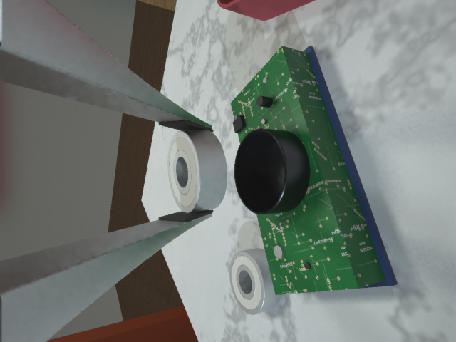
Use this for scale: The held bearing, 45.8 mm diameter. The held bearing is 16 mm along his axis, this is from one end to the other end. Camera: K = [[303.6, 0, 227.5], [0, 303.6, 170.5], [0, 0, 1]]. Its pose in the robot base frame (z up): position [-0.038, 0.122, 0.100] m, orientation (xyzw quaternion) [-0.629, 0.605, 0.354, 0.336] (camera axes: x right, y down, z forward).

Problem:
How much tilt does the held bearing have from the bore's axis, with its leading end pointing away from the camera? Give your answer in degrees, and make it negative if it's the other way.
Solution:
-0.8
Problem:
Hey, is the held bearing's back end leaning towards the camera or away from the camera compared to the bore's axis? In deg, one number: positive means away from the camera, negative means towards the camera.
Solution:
0.8
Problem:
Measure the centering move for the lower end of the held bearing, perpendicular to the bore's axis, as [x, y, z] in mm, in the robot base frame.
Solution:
[-0.3, -18.5, 0.0]
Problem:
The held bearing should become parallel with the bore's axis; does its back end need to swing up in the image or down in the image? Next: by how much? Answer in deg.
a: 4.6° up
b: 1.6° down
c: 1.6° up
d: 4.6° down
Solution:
a
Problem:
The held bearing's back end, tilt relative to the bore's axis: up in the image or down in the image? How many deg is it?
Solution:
down, 4.6°
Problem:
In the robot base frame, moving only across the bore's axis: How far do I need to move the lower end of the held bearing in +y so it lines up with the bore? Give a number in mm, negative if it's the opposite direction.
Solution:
-18.5
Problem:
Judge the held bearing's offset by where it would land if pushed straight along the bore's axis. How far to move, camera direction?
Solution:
18.5 mm toward the camera.
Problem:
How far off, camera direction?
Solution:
18.5 mm too far from the camera.
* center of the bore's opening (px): (256, 171)
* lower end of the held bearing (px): (207, 169)
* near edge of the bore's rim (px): (284, 171)
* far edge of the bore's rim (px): (234, 171)
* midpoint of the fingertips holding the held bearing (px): (201, 171)
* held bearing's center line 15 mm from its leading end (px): (183, 172)
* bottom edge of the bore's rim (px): (257, 212)
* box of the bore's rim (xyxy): [234, 130, 284, 212]
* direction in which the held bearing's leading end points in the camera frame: [0.86, -0.08, 0.51]
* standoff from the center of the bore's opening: 22.2 mm
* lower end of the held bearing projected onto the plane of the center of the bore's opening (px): (238, 169)
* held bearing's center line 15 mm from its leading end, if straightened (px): (183, 169)
